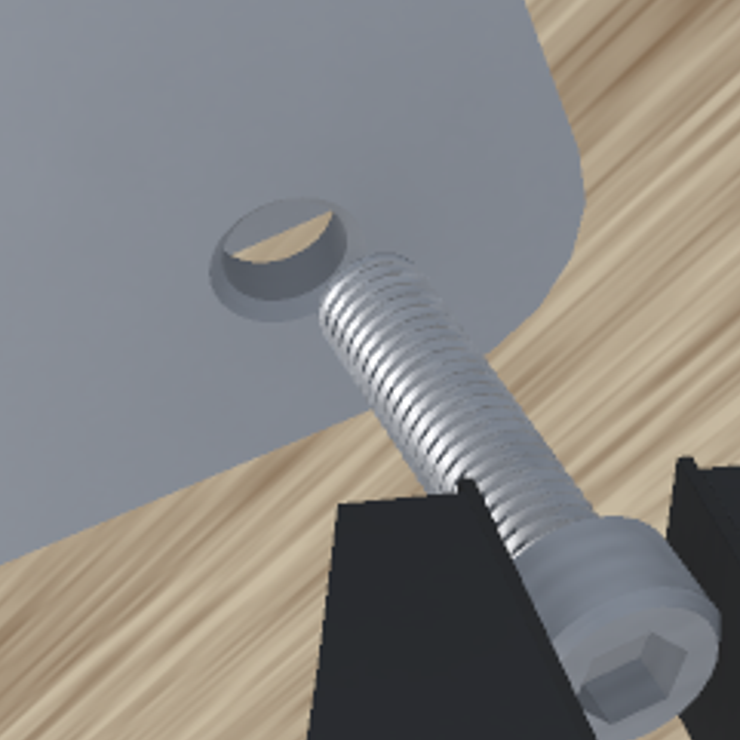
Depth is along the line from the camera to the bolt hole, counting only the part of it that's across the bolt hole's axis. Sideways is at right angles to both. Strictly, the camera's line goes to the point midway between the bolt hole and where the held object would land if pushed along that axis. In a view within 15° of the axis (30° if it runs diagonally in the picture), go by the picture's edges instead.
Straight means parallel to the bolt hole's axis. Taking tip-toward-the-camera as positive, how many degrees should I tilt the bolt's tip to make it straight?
2 degrees
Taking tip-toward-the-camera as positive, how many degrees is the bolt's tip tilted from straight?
-2 degrees
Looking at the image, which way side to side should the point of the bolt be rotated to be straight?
Right
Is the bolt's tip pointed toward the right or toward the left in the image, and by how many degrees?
Toward the left, 10°
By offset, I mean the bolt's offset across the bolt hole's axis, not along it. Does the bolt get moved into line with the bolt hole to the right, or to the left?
left
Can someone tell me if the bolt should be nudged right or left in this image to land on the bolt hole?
It should be nudged left.
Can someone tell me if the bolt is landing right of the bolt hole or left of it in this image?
It's landing right of it.
